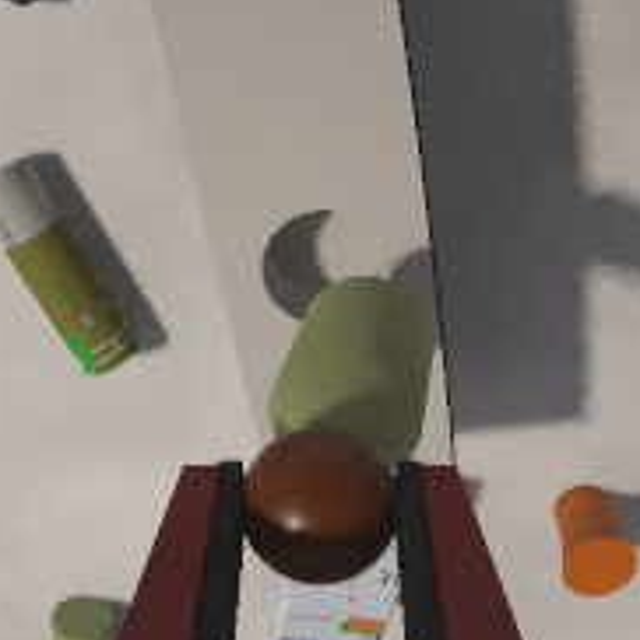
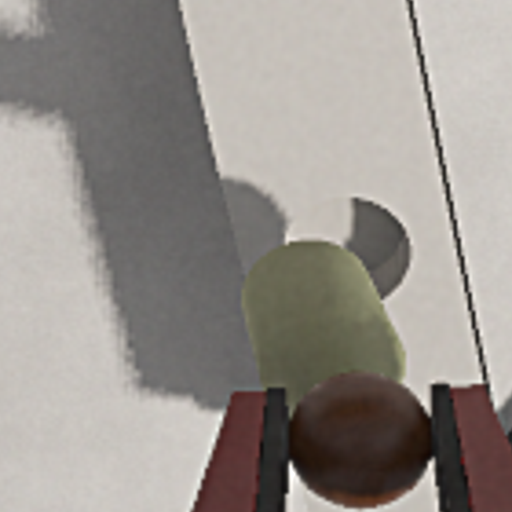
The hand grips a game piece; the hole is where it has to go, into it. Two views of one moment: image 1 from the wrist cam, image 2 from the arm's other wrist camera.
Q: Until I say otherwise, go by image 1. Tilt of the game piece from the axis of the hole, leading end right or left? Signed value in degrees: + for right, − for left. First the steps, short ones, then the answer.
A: Leading end at (368, 335)
30 mm back along its center line: (332, 460)
If it were straight, that would be at (376, 467)
The difference has a component of 43.5 px left
At about 9.34 px/mm, that's 43.5 / 9.34 = 4.7 mm
Its tail end leans asin(4.7 / 30) = 9° that way, so its leading end points right
Final answer: +9
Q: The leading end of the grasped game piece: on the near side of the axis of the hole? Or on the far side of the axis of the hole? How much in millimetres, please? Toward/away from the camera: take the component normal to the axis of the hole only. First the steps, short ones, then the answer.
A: Image 1: leading end at (368, 335), hole at (326, 269)
Image 2: leading end at (306, 295), hole at (346, 254)
Let g be the gap along the axis, d the offset away from image 1's camera, and s the offset to the right in image 1
s ≈ 5.9 mm
In image 1 it looks 8.7 mm out along the axis: 0.41 g + 0.91 d - 0.05 s = 8.7
In image 2 it looks 5.5 mm out along the axis: 0.41 g - 0.91 d = 5.5
Solving: g = 17.7 mm, d = 1.9 mm
Final answer: Far side, 1.9 mm
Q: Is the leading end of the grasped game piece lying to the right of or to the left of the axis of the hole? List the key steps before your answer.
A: Leading end at (368, 335), hole at (326, 269)
Gap along the axis ≈ 17.6 mm
Pushed straight in, it lands at (365, 280)
Its miss has a component of 39.2 px right
Scale that way ≈ 6.68 px/mm
Offset = 39.2 / 6.68 = 5.9 mm
Final answer: Right
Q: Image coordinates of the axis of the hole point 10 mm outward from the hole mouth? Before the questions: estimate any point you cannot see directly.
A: (325, 298)
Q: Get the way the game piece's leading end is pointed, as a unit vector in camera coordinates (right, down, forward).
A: [0.17, -0.64, 0.75]
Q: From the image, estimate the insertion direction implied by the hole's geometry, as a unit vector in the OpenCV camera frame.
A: [0.02, -0.67, 0.75]
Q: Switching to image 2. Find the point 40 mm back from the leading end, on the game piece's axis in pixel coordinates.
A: (363, 450)
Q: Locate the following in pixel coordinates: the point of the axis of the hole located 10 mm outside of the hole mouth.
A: (348, 282)
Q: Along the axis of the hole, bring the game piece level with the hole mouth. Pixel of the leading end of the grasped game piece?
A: (306, 245)
